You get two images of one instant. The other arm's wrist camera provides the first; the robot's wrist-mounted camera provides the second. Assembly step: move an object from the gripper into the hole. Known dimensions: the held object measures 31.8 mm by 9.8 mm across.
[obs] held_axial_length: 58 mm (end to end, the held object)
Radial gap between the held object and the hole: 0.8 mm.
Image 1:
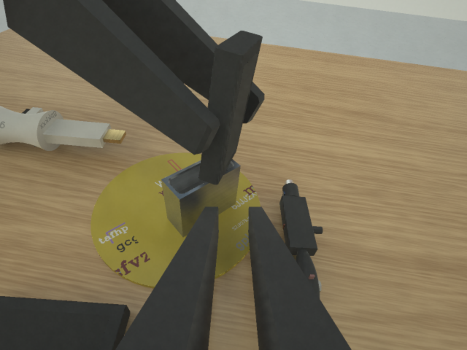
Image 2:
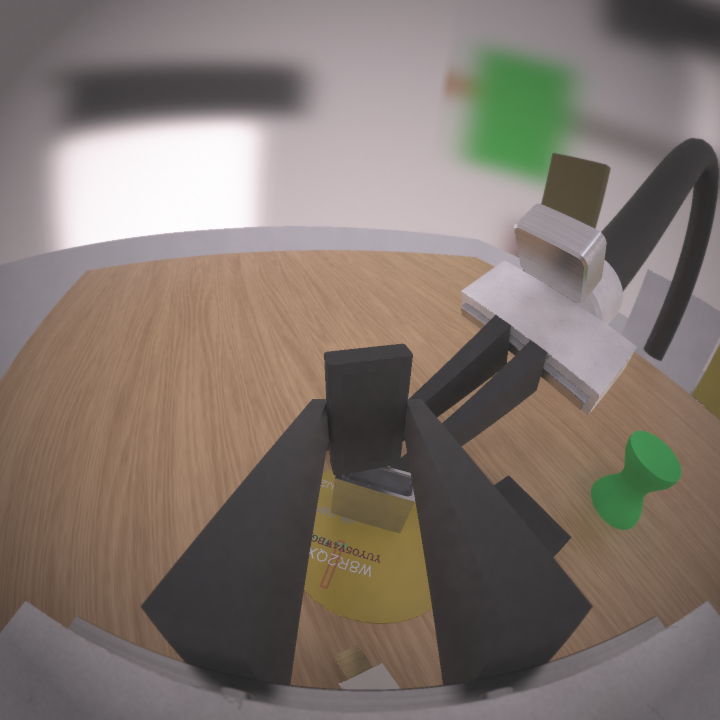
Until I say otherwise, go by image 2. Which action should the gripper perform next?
Swing the object's top 7° right, pivoting on its lower end. Roll it 31° clockwise, as seen from its top. Move the object 7.8 mm right and 3.6 mm to the near side. Then guide it straight in.

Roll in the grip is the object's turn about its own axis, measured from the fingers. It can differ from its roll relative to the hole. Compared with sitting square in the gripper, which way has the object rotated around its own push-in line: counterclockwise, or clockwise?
It has rotated counterclockwise, by 15 degrees.

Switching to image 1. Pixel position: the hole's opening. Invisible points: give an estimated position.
[202, 172]

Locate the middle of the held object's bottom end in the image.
[218, 163]

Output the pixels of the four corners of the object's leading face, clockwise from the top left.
[220, 144], [237, 150], [217, 186], [197, 179]

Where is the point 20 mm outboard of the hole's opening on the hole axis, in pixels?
[202, 140]

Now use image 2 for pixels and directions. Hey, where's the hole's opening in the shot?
[378, 477]

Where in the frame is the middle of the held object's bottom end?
[365, 462]

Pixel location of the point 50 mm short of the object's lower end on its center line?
[368, 372]

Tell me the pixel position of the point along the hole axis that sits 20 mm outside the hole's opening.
[386, 449]

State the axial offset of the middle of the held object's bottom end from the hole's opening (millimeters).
3.8 mm

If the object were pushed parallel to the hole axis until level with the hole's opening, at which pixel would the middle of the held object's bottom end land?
[364, 467]

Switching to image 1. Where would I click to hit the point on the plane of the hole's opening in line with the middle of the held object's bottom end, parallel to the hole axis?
[218, 169]

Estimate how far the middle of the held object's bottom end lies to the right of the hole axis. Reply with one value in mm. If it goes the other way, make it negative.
+8.1

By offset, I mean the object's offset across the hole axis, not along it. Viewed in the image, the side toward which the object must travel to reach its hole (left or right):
Left
